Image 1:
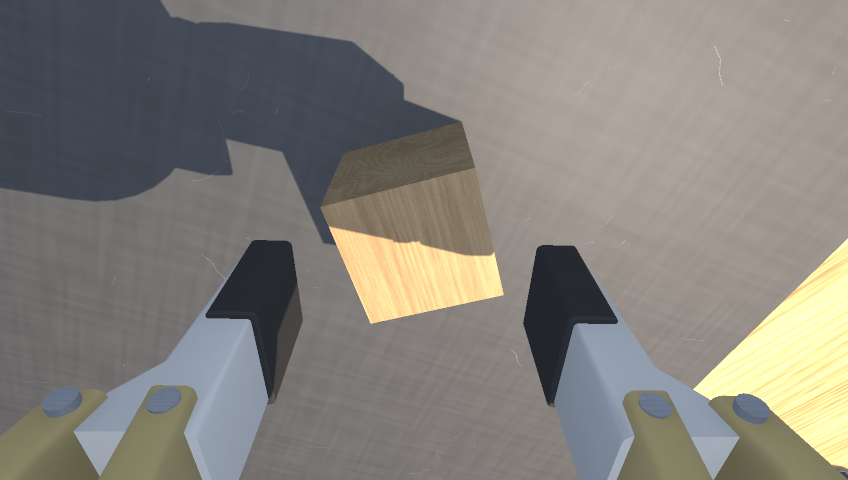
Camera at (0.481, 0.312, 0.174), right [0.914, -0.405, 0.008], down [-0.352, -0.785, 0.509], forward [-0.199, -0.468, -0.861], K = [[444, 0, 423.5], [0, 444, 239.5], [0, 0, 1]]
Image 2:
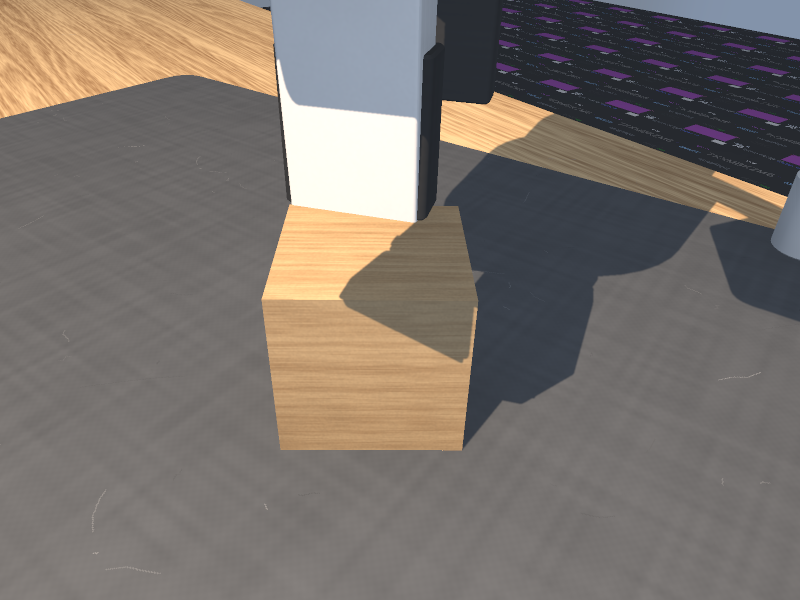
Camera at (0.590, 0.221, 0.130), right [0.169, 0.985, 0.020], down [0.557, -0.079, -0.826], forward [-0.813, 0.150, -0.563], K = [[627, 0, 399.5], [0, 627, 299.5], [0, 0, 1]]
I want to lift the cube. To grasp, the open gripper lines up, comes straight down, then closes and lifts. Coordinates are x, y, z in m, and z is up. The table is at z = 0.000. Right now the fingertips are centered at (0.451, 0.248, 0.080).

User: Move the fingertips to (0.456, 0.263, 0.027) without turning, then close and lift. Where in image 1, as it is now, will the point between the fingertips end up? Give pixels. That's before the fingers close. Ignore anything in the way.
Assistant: (410, 159)

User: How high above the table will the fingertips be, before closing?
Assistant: 0.027 m

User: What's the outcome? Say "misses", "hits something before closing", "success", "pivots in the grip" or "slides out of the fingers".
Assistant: success
